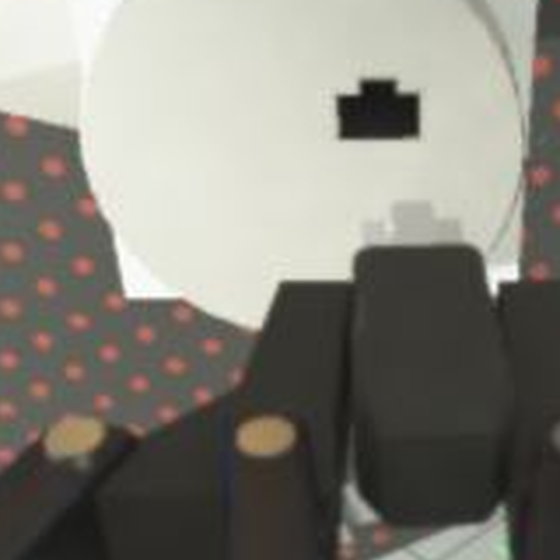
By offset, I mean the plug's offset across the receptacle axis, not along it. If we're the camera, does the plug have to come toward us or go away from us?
toward us

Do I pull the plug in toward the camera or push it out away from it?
Pull it in toward the camera, 1.1 mm.

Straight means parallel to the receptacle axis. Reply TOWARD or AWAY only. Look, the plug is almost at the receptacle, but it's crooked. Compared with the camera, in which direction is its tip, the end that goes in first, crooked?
AWAY

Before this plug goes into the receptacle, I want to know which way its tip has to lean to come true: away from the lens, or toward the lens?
Toward the lens

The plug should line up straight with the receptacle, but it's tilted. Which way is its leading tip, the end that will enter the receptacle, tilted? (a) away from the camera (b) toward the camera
a

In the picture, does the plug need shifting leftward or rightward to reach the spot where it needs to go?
It needs shifting leftward.

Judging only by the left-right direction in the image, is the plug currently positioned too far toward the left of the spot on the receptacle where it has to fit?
No

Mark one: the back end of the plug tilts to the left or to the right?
right

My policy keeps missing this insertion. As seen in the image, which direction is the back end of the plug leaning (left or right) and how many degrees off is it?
Right, 2 degrees
